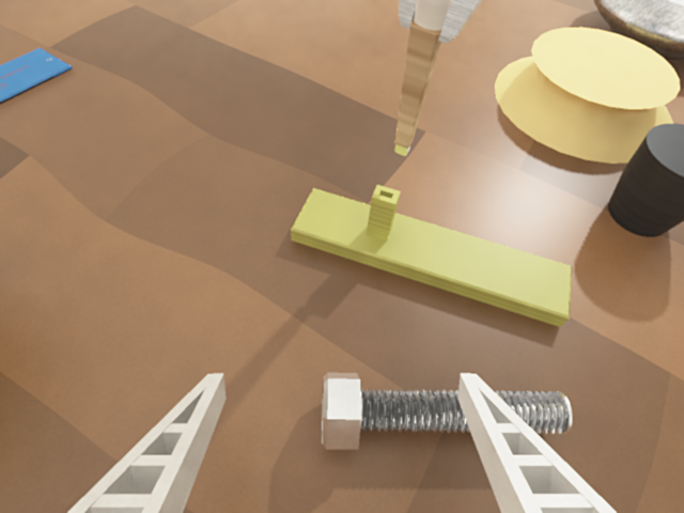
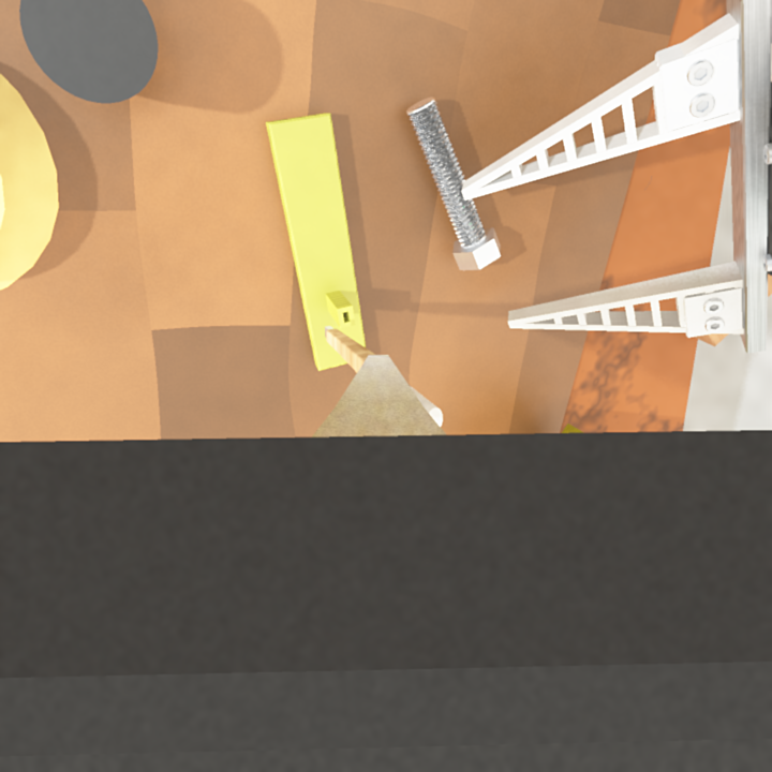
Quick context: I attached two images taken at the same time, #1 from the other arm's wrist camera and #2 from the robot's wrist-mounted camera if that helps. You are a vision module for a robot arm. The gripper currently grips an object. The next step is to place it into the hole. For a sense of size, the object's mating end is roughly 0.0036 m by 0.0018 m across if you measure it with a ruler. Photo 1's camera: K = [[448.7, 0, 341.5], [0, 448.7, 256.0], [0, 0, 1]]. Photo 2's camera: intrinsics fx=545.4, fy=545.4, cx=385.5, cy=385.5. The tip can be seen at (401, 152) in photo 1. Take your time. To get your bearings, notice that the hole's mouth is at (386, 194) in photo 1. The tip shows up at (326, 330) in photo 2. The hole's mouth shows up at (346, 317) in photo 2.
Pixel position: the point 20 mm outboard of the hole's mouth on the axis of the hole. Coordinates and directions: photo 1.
(397, 137)
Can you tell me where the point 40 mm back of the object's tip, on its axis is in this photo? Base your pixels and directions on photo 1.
(429, 18)
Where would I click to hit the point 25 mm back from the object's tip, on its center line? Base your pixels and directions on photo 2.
(359, 358)
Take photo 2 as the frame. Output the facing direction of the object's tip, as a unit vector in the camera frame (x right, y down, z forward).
[-0.45, -0.39, 0.80]
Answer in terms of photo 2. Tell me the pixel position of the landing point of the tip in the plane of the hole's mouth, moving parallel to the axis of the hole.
(320, 321)
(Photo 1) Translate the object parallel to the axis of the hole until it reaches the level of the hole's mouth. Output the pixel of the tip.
(396, 174)
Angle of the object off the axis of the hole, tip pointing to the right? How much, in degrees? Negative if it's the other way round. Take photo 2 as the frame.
-8
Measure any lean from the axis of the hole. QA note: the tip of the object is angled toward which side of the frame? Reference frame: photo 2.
Left
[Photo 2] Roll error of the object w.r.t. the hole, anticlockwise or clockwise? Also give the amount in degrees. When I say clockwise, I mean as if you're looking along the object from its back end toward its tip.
Clockwise, 8 degrees
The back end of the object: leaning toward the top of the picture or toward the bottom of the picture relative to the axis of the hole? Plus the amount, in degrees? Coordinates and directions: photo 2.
Up, 2 degrees
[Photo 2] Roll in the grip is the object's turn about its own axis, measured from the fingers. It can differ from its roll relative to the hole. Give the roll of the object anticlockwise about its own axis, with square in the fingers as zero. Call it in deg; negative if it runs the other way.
0
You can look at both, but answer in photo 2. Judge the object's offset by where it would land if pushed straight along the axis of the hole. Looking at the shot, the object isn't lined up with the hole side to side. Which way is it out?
Left
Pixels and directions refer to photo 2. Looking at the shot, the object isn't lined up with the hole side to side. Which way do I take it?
Right
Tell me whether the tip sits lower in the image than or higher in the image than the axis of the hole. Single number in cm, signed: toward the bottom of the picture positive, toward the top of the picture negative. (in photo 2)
0.04
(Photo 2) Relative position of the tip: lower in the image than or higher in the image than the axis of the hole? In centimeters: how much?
Lower, 0.04 cm
